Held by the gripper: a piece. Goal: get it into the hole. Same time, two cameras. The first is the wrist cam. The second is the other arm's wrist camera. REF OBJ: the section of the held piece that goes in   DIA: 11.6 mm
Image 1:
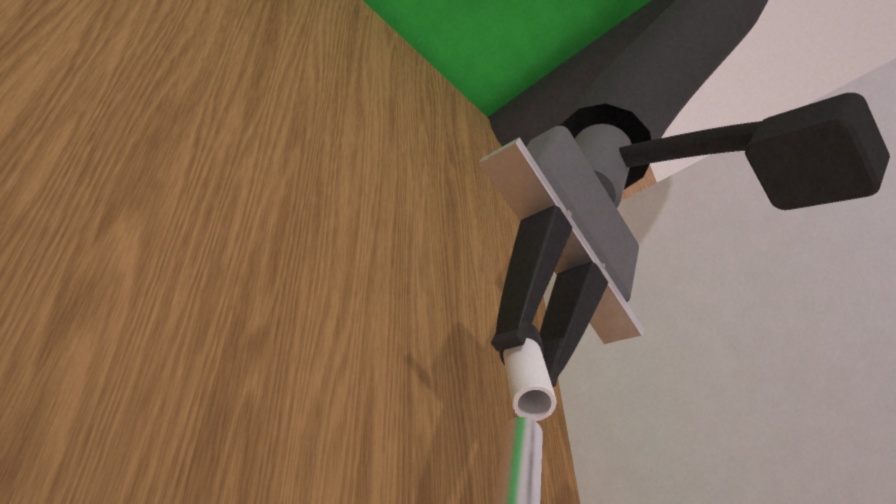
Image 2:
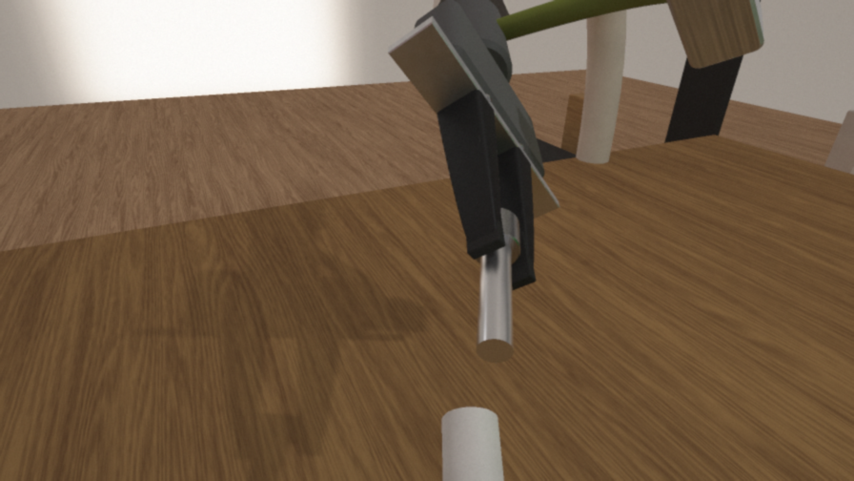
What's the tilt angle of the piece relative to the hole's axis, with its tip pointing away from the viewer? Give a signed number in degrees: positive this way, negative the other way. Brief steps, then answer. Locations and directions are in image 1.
If it were straight, the piece would be seen about 41° from end-on
It's seen about 39° from end-on
Its rear end leans 41 - 39 = 2° toward the viewer, so its tip points away from the viewer
=> 2
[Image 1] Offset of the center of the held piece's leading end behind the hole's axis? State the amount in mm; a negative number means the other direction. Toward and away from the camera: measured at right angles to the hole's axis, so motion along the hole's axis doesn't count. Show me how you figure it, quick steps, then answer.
Image 1: tip at (523, 432), hole at (534, 403)
Image 2: tip at (494, 351), hole at (469, 418)
Let g be the gap along the axis, d the offset away from image 1's camera, and s the offset to the right in image 1
s ≈ -5.6 mm
In image 1 it looks 7.5 mm out along the axis: 0.62 g + 0.79 d + 0.02 s = 7.5
In image 2 it looks 19.3 mm out along the axis: 0.93 g - 0.12 d + 0.36 s = 19.3
Solving: g = 21.9 mm, d = -7.6 mm
=> -7.6
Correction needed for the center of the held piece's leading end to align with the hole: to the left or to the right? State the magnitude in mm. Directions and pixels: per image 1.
right, 5.6 mm
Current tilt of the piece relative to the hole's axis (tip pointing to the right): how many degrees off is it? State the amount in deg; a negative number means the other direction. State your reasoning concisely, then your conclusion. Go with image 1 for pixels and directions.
Tip at (523, 432)
20 mm back along its center line: (519, 481)
If it were straight, that would be at (533, 483)
The difference has a component of 13.8 px to the left
At about 3.7 px/mm, that's 13.8 / 3.7 = 3.7 mm
Its rear end leans asin(3.7 / 20) = 11° that way, so its tip points to the right
=> 11
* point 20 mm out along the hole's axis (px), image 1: (544, 443)
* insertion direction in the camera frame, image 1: [0.00, -0.35, 0.94]
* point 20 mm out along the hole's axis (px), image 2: (465, 353)
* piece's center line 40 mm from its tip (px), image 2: (495, 265)
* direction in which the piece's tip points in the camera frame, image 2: [-0.12, 0.62, -0.77]
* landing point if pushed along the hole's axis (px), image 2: (502, 421)
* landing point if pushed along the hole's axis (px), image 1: (514, 389)
